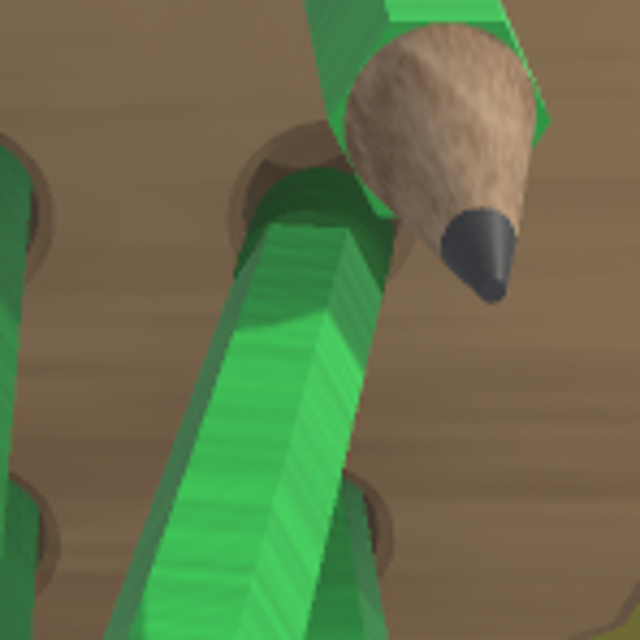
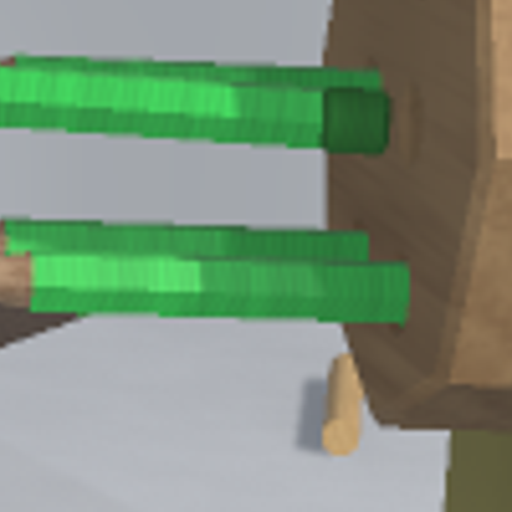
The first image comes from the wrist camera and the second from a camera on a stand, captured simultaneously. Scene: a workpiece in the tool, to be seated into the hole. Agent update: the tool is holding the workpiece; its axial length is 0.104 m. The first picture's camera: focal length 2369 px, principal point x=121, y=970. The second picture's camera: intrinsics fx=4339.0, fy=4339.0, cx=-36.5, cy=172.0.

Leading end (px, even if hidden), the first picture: x=323, y=234
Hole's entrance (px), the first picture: x=324, y=217
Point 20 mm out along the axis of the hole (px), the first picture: x=344, y=329
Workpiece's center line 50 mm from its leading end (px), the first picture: x=224, y=568
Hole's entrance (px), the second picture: x=410, y=124
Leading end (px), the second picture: x=388, y=123
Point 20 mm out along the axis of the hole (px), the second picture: x=283, y=119
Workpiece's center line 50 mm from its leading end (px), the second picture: x=63, y=100
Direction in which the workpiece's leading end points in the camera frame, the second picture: [1.00, 0.07, -0.02]
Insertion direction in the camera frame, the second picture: [0.99, 0.04, 0.15]
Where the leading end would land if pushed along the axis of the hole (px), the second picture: x=410, y=124
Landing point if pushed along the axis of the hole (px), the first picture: x=319, y=216

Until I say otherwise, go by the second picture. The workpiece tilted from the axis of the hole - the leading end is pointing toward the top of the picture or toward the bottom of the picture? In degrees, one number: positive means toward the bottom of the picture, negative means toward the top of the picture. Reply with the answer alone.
+2

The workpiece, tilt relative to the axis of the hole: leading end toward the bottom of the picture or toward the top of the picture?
Down

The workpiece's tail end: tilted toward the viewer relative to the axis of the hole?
No

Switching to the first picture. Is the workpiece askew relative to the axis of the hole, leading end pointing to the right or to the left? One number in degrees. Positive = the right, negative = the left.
+10

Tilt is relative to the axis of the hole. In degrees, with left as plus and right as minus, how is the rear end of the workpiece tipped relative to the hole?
+10°
